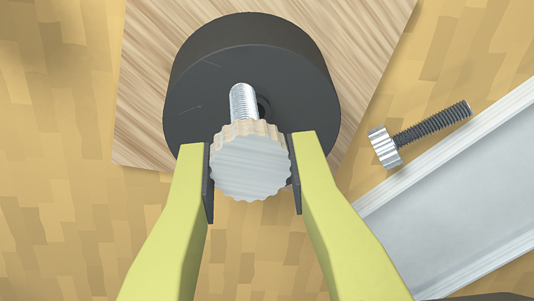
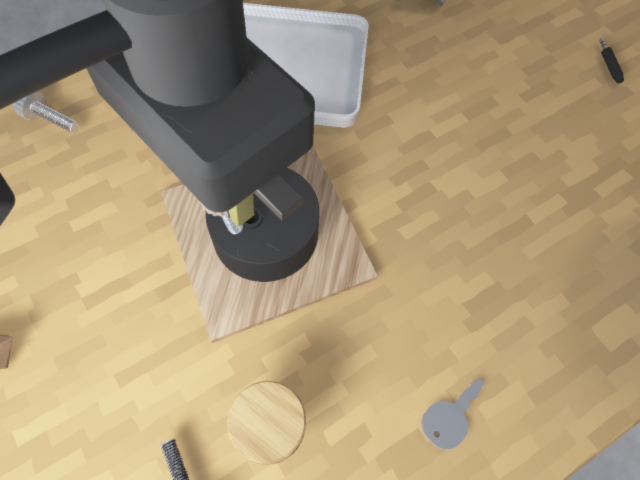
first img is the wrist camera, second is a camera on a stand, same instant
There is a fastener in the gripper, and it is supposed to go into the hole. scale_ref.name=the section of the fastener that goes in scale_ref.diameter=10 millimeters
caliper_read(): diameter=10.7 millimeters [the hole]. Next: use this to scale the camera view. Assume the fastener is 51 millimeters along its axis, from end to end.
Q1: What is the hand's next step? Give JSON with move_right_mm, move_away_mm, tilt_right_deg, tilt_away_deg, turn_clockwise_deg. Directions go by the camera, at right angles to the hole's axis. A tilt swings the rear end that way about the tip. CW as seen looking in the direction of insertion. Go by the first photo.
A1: {"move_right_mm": 3.6, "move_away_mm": 13.9, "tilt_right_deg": -2, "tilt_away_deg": 5, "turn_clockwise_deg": 0}
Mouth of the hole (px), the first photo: [252, 112]
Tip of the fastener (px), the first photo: [242, 94]
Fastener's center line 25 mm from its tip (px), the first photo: [245, 125]
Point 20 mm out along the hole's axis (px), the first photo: [254, 141]
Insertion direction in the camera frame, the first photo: [-0.07, -0.61, 0.79]
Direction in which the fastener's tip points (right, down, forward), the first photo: [-0.10, -0.53, 0.84]
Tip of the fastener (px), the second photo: [235, 227]
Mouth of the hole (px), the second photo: [250, 216]
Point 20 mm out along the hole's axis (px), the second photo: [248, 202]
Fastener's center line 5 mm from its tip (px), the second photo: [234, 223]
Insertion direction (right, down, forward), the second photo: [-0.02, 0.43, 0.90]
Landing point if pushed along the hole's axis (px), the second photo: [237, 232]
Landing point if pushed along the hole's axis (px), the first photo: [241, 83]
